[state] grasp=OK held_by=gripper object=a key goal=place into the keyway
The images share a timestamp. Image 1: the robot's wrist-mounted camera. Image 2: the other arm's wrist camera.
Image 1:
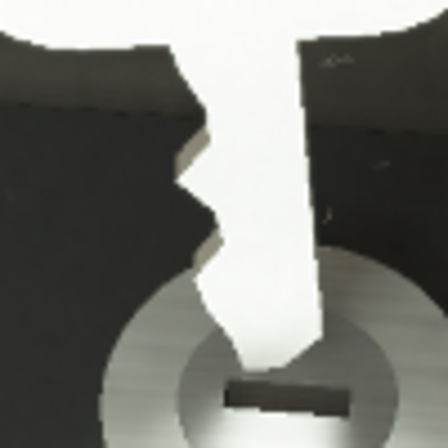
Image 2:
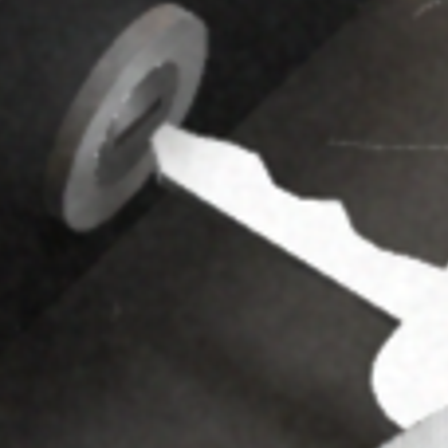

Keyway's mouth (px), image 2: (136, 124)
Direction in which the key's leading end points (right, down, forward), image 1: [0.08, 0.76, 0.65]
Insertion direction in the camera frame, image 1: [0.05, 0.72, 0.69]
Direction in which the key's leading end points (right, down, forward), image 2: [-0.81, -0.52, 0.27]
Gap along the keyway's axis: 1.4 mm

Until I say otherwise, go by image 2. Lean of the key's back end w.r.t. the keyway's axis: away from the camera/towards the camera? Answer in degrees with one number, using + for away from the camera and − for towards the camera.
+3

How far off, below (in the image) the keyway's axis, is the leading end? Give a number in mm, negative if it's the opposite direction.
0.0

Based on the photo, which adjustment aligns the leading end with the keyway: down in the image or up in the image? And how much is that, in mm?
0.0 mm
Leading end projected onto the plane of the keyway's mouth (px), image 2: (144, 129)
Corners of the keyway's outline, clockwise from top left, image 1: (226, 378), (352, 388), (348, 418), (222, 408)

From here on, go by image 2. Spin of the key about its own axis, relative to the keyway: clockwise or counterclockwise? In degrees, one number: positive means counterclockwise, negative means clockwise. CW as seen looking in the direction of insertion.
+7

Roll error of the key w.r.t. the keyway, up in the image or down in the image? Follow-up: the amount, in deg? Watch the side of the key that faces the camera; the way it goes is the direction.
7° down
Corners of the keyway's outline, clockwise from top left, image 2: (114, 138), (161, 94), (158, 110), (111, 154)
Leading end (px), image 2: (156, 136)
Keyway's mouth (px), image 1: (287, 398)
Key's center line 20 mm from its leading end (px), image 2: (335, 246)
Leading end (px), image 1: (262, 355)
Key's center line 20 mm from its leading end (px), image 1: (238, 139)

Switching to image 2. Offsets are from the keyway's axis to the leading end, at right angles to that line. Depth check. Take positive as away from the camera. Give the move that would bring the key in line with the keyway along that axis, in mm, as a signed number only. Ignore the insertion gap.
-2.6

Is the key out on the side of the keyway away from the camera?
Yes
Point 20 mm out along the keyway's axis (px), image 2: (314, 231)
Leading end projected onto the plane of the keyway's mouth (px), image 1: (263, 369)

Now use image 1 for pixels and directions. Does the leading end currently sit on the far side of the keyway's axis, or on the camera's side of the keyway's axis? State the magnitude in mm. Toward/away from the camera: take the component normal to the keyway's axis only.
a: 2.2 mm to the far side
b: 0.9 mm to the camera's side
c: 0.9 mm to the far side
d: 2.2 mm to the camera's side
a

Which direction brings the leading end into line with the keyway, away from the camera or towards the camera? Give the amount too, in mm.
2.2 mm towards

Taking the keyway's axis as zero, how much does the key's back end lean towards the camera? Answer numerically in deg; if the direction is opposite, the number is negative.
-3

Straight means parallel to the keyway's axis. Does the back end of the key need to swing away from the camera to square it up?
No
